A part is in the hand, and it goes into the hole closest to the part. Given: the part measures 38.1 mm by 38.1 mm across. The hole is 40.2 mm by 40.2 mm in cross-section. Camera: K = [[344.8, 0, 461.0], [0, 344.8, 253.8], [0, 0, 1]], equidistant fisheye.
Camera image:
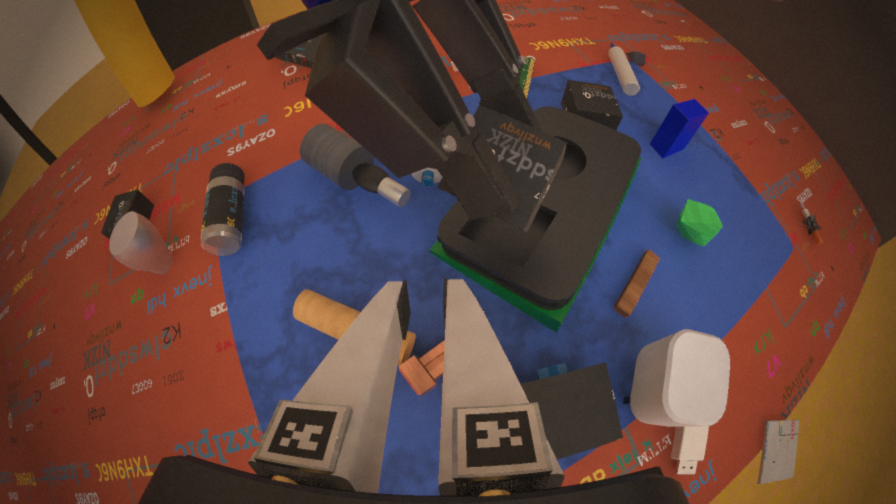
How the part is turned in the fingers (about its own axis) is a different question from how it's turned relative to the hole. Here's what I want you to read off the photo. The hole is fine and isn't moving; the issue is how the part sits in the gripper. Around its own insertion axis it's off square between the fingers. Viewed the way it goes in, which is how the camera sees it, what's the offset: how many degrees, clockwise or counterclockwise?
9.6 degrees clockwise

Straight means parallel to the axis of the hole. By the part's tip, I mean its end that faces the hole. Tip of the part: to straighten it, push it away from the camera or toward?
Toward

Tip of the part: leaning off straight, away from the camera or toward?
Away

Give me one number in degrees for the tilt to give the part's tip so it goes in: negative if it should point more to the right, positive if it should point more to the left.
+6.0°

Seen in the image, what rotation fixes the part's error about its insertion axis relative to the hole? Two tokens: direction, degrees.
clockwise 1.8

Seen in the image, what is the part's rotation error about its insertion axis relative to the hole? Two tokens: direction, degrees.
anticlockwise 1.8

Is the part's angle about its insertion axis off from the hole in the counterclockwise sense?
Yes.
